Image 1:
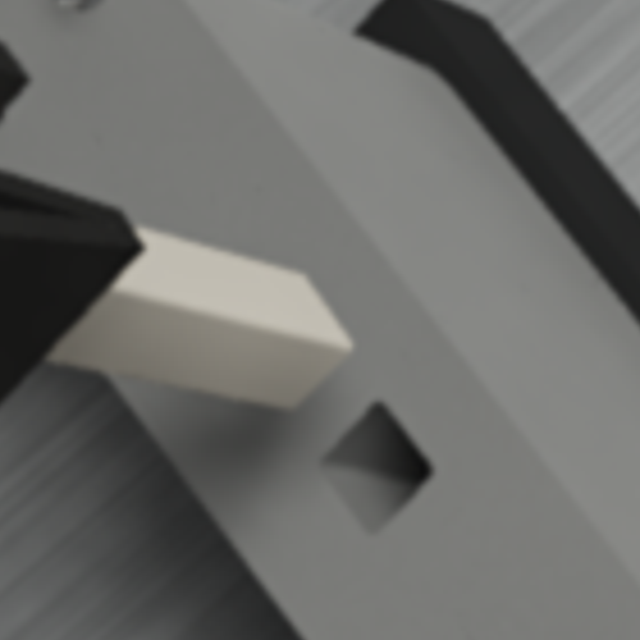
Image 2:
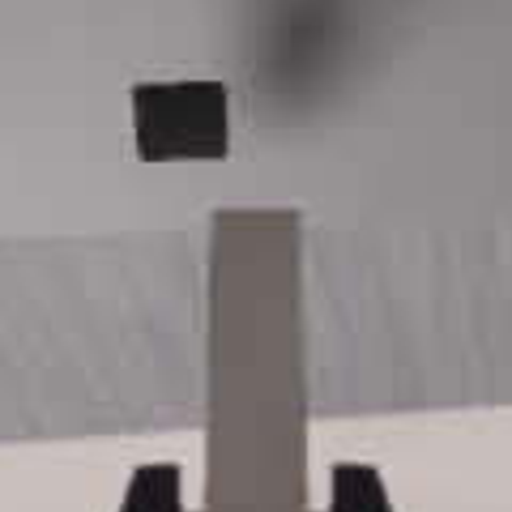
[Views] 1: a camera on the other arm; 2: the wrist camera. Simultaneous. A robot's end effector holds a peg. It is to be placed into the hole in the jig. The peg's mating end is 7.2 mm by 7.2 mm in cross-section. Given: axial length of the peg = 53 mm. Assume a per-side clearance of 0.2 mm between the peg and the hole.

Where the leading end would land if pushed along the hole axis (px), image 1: (375, 362)
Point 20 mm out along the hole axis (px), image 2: (174, 267)
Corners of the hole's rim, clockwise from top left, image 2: (131, 83), (224, 80), (229, 158), (138, 162)
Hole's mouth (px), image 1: (375, 468)
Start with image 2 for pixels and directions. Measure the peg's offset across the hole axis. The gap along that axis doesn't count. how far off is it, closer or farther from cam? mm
farther, 5 mm
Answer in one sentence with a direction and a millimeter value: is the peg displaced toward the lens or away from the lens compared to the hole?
It is displaced 5 mm away from the lens.
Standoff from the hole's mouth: 10 mm
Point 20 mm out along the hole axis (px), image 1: (212, 439)
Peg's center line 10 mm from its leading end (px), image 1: (213, 322)
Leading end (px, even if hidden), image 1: (298, 343)
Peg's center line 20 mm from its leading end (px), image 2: (256, 401)
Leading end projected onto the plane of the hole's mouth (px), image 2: (256, 172)
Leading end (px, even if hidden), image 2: (256, 241)
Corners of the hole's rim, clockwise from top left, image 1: (379, 396), (437, 471), (372, 540), (315, 465)
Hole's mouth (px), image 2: (181, 121)
